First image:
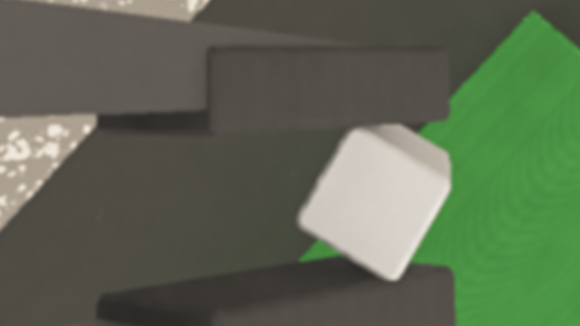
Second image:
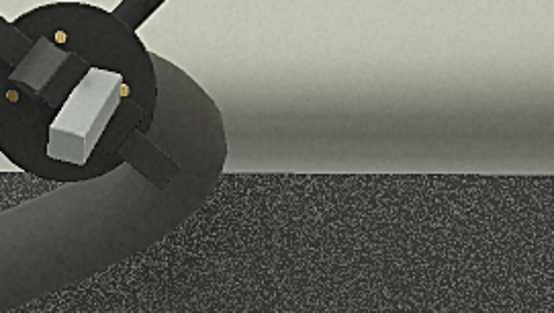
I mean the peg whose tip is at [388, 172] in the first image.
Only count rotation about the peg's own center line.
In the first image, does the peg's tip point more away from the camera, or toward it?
Away
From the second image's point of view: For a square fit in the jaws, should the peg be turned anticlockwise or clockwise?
Clockwise
